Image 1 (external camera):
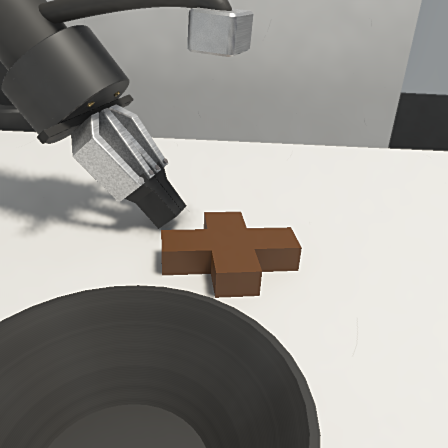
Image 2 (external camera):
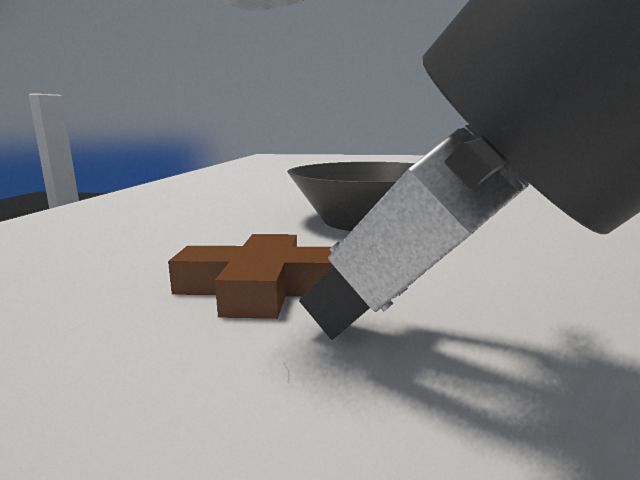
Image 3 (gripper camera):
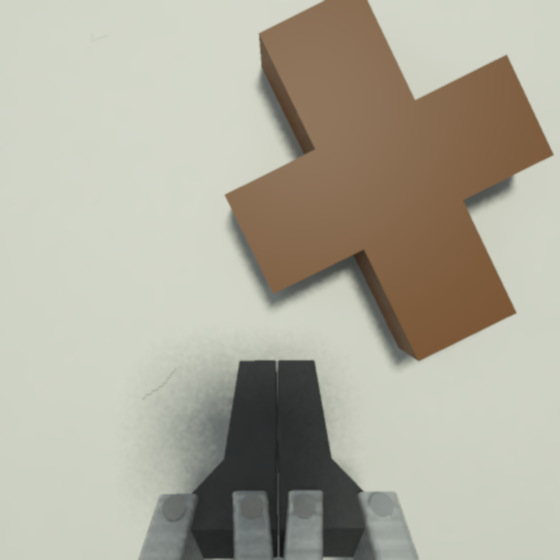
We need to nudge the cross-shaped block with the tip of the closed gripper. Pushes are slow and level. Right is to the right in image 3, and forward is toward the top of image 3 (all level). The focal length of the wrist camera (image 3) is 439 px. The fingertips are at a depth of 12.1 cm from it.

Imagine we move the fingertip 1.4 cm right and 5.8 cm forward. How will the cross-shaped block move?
It slides, and turns clockwise by about 30° (seen from above).

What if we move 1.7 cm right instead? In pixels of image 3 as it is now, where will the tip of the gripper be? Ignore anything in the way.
(339, 382)

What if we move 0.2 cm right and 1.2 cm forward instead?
(284, 340)
